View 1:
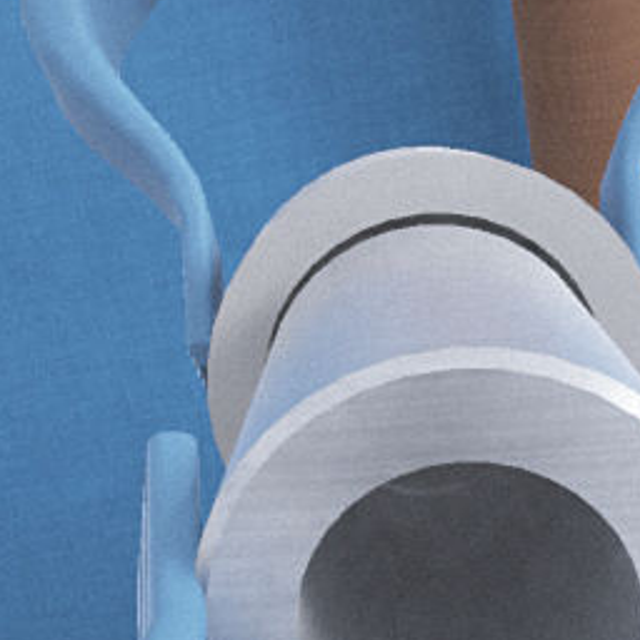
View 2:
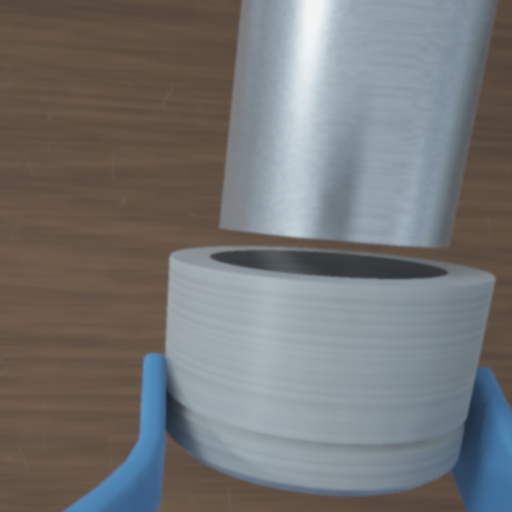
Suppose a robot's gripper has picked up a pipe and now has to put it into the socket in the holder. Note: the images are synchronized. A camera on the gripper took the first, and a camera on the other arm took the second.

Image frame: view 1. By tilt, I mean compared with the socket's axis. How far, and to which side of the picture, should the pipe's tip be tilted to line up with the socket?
1.7° to the left
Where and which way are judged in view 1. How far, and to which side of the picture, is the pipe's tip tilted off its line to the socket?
1.7° to the right
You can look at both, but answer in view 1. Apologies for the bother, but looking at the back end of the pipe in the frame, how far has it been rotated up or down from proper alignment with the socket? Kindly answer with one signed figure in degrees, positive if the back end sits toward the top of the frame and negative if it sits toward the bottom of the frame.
-2.1°
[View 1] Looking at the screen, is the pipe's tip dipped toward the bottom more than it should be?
No
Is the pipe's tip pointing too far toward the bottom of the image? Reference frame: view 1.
No
